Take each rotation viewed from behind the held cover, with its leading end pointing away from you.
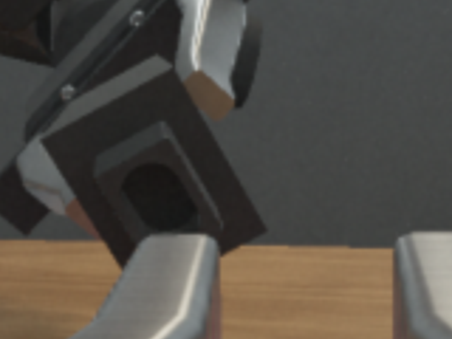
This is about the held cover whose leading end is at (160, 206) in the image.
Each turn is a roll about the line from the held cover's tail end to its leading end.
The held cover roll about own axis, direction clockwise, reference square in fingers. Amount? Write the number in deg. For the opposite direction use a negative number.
-18

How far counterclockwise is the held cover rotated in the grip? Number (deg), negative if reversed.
18
